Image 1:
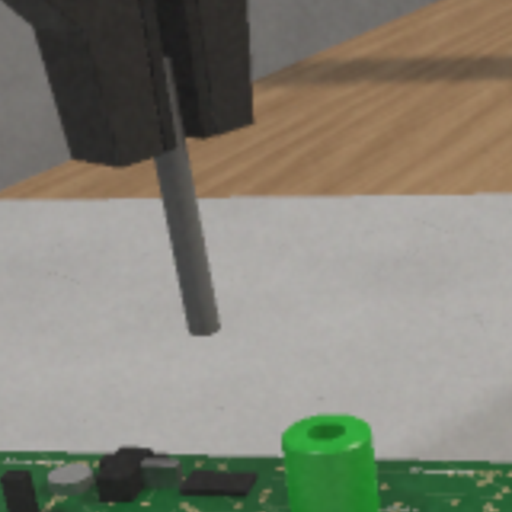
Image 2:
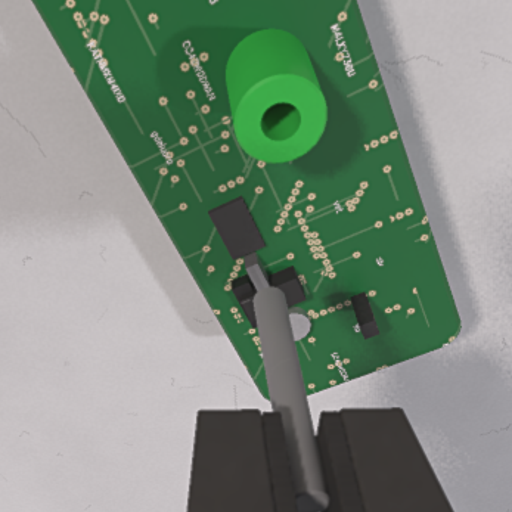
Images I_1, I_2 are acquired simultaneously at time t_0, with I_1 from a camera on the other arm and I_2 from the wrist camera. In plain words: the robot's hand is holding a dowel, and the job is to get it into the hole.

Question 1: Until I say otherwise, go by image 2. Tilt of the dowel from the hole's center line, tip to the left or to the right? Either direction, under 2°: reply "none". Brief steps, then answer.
Tip at [268, 298]
30 mm back along its center line: [299, 455]
If it were straight, that would be at [296, 450]
The difference has a component of 1.7 px to the right
At about 8.64 px/mm, that's 1.7 / 8.64 = 0.2 mm
Its rear end leans asin(0.2 / 30) = 0° that way
=> none
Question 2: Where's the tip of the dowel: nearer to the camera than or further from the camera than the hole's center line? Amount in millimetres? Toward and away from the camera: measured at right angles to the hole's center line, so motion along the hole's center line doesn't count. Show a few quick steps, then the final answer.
Image 2: tip at [268, 298], hole at [280, 121]
Image 1: tip at [204, 331], hole at [326, 431]
Let g be the gap along the axis, d the offset away from image 2's camera, and s the offset to the right in image 2
s ≈ -6.7 mm
In image 2 it looks 22.5 mm out along the axis: 0.44 g + 0.9 d + 0.06 s = 22.5
In image 1 it looks 15.8 mm out along the axis: 0.91 g + 0.2 d - 0.38 s = 15.8
Solving: g = 10.1 mm, d = 20.5 mm
=> further, 20.5 mm
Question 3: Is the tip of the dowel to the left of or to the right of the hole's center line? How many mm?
left, 6.7 mm
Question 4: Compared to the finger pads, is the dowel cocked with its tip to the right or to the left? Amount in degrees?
left, 1°
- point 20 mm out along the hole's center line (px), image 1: [309, 292]
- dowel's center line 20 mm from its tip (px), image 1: [177, 190]
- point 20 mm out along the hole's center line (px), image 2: [301, 197]
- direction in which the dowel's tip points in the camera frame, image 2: [-0.01, -0.72, 0.70]
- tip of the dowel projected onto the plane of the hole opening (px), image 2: [261, 258]
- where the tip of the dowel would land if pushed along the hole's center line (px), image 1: [215, 397]
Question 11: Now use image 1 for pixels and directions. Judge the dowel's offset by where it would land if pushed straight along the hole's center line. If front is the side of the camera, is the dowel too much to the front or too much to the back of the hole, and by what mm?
Too much to the back, 16.0 mm.
